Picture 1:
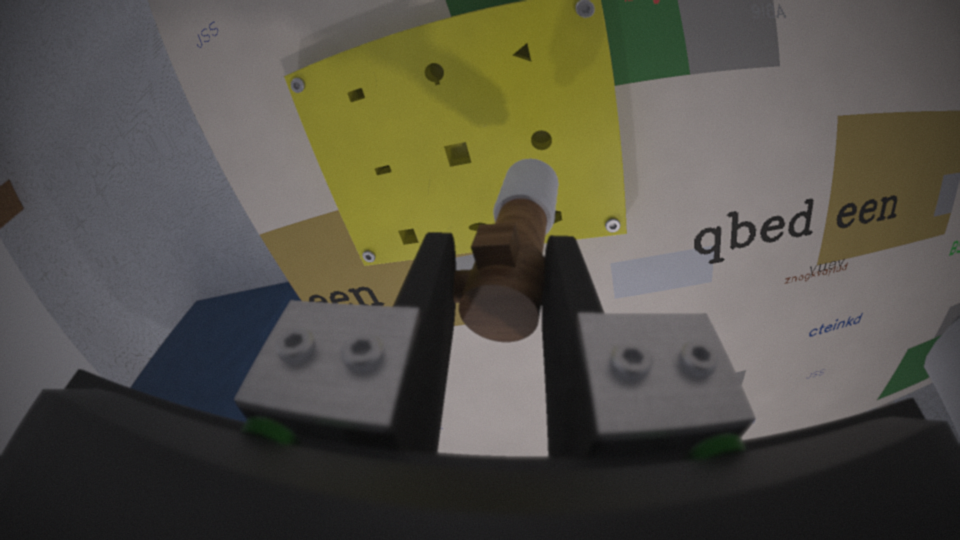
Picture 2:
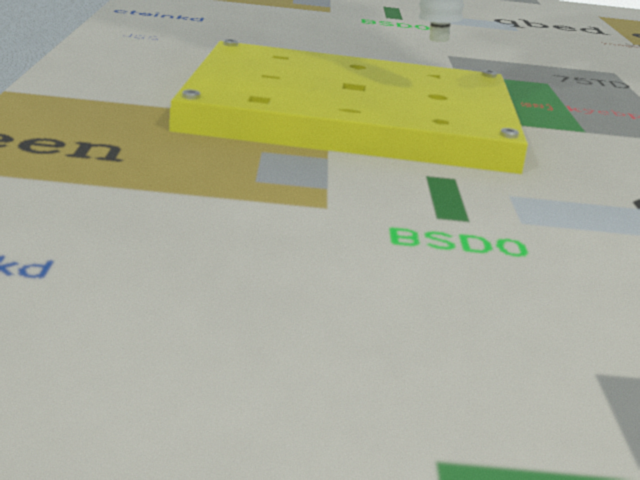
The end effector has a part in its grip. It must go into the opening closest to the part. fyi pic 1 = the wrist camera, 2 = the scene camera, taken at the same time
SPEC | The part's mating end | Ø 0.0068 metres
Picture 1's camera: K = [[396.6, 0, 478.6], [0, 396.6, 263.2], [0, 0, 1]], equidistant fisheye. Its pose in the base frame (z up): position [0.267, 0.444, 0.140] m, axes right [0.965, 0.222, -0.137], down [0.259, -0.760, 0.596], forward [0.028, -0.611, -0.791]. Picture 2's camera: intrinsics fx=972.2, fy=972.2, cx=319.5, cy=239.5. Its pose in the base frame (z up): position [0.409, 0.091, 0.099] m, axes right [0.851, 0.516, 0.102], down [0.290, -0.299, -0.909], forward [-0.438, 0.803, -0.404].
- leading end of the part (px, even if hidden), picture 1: (534, 171)
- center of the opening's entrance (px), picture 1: (541, 140)
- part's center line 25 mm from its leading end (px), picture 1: (523, 215)
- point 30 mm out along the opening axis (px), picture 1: (541, 175)
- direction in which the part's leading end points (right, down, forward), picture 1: [0.22, -0.62, 0.75]
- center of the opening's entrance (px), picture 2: (437, 97)
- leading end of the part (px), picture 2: (439, 39)
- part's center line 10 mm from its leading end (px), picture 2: (441, 10)
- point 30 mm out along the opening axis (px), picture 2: (451, 11)
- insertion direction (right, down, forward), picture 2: [-0.10, 0.91, 0.40]
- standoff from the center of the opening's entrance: 20.6 mm
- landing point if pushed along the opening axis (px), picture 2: (430, 98)
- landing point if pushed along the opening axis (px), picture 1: (535, 148)
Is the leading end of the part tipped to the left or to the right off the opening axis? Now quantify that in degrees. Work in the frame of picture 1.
5 deg right
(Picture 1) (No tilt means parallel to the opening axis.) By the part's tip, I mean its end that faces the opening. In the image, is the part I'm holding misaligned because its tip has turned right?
Yes
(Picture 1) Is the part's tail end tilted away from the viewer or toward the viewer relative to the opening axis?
away
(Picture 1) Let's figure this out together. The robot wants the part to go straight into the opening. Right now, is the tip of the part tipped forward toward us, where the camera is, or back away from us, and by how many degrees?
Forward toward us, 2 degrees.
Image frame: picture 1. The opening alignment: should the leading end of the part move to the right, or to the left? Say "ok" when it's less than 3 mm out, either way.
ok
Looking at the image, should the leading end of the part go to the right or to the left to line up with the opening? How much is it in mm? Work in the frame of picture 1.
2.1 mm right
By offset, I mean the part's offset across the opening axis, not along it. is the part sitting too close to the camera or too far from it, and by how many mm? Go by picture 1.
too far from the camera, 3.0 mm
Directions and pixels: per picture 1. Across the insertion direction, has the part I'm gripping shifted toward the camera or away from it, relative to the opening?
It has shifted away from the camera.
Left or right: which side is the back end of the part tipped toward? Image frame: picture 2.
Left
